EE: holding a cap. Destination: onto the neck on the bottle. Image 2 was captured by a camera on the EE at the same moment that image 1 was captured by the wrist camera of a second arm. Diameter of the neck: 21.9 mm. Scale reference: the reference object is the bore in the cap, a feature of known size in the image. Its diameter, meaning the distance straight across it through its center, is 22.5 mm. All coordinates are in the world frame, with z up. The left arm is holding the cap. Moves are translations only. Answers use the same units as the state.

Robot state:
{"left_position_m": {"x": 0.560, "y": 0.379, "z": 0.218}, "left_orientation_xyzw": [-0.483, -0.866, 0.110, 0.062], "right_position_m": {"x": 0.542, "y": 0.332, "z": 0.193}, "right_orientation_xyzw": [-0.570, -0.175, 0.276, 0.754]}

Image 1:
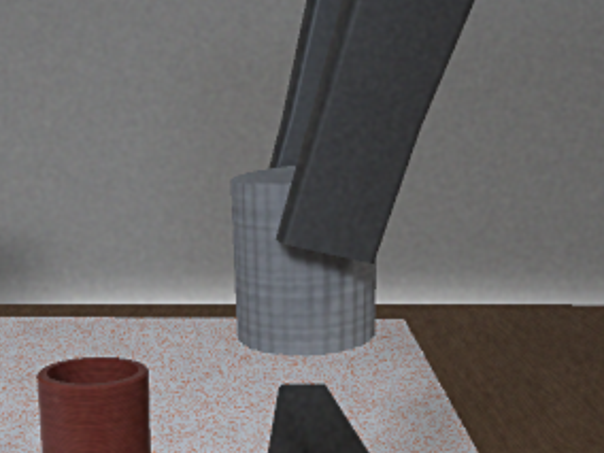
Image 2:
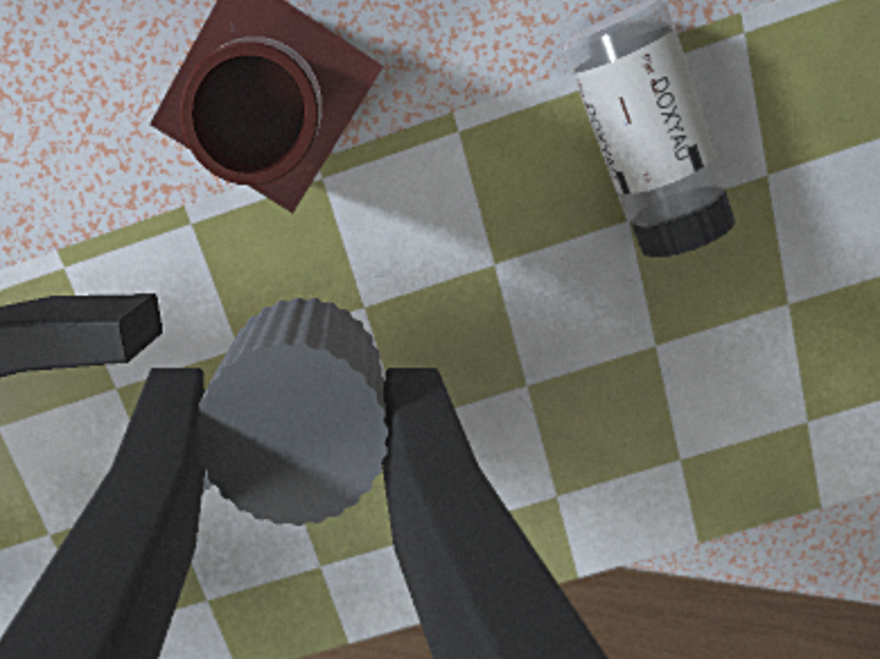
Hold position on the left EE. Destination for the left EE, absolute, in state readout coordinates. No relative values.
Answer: {"x": 0.560, "y": 0.379, "z": 0.218}
